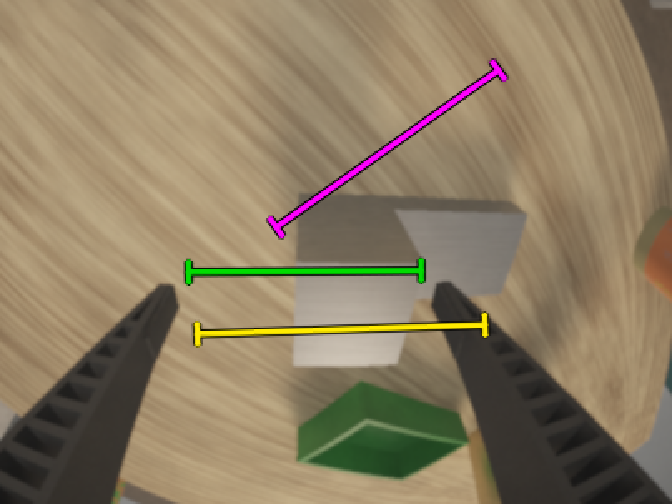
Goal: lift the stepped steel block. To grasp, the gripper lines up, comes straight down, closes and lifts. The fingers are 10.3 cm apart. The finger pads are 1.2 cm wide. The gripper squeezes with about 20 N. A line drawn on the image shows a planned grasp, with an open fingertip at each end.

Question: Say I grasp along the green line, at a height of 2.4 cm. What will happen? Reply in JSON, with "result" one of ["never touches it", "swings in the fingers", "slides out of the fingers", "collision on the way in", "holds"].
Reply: {"result": "holds"}
